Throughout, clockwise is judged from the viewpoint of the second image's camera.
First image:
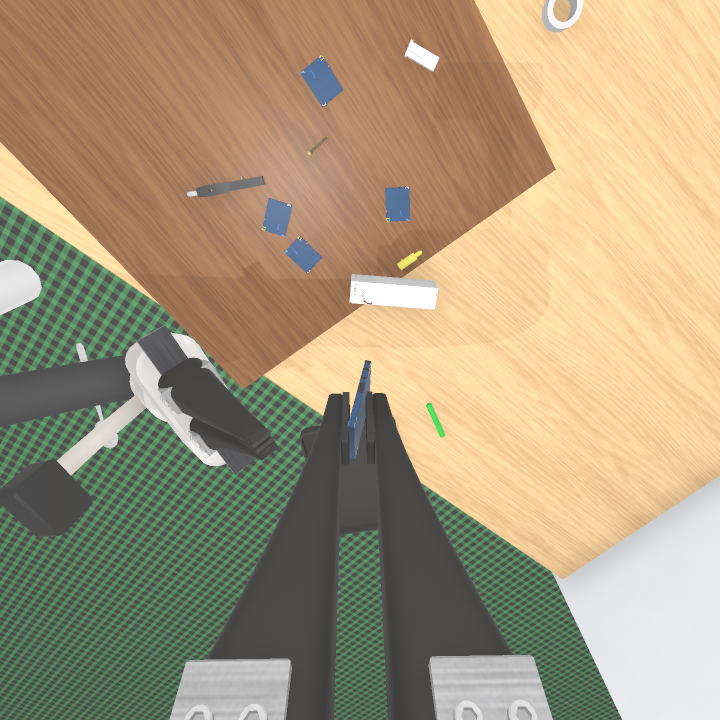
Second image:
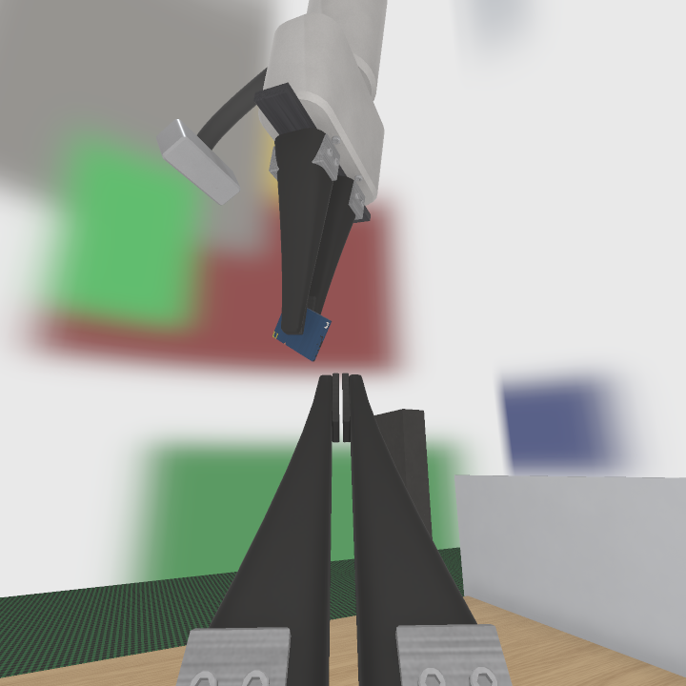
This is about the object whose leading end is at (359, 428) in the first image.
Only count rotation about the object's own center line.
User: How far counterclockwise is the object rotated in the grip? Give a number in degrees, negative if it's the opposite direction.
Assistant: 14
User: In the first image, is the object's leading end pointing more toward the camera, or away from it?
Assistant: away
